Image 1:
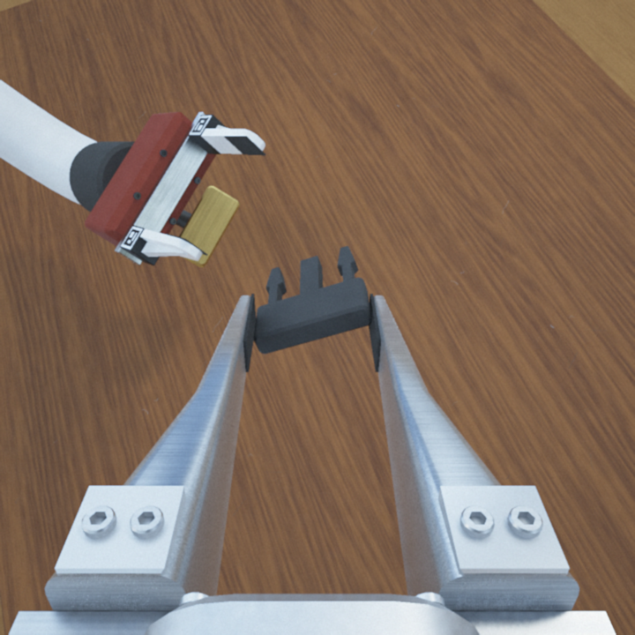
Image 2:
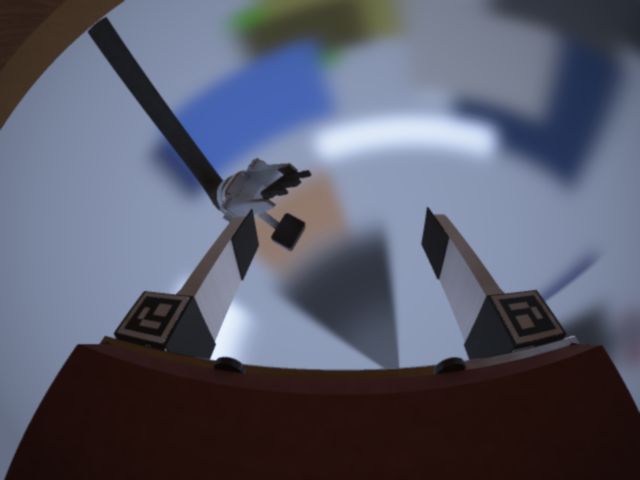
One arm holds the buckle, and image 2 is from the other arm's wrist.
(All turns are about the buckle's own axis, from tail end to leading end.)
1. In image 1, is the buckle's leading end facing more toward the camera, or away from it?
away

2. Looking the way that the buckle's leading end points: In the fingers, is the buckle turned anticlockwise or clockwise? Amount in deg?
anticlockwise, 19°

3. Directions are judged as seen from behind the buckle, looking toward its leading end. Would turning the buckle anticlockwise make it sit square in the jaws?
no
